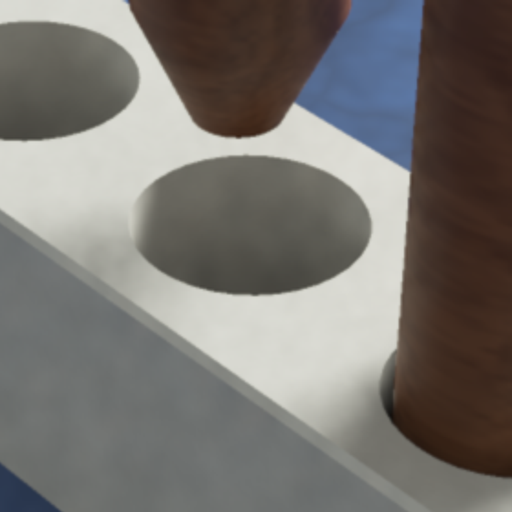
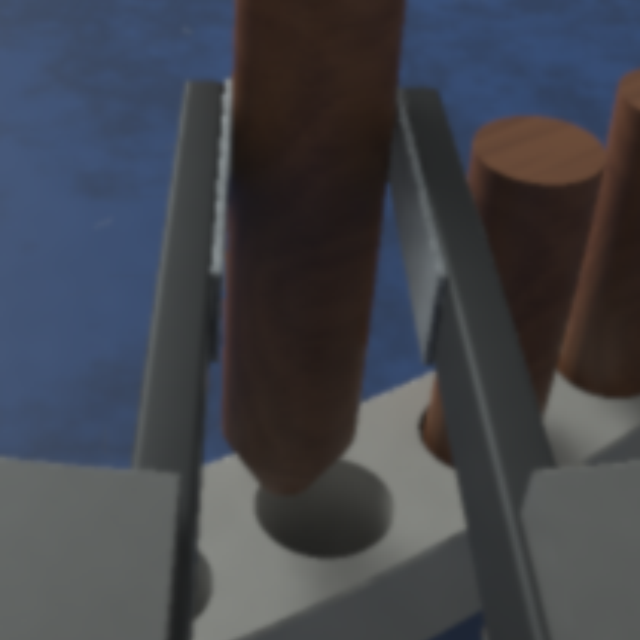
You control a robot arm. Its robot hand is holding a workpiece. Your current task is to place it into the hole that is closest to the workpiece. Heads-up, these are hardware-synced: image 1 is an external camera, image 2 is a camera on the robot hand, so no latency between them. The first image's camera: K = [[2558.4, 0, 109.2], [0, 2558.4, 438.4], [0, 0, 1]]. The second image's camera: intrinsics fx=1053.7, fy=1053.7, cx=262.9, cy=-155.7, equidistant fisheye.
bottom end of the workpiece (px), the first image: (237, 112)
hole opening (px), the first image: (250, 222)
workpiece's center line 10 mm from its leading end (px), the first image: (239, 9)
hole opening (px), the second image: (324, 505)
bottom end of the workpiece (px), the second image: (284, 475)
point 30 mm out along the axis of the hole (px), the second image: (342, 363)
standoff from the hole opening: 7.1 mm
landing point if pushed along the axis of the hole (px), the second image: (281, 505)
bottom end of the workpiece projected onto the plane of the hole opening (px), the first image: (235, 181)

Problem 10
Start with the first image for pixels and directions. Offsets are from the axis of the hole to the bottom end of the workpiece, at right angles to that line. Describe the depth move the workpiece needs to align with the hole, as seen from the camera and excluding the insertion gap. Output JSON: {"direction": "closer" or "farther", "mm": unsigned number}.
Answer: {"direction": "closer", "mm": 6.1}
